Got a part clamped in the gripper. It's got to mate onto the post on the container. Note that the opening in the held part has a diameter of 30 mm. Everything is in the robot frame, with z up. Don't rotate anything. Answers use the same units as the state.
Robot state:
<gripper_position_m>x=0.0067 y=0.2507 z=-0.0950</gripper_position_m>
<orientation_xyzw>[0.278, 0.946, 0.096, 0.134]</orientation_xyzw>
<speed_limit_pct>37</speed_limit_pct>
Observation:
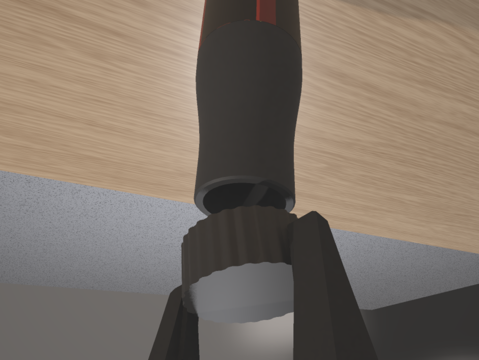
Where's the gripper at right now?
x=0.0067 y=0.2507 z=-0.0950
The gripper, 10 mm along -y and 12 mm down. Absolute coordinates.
x=0.0067 y=0.2407 z=-0.1070
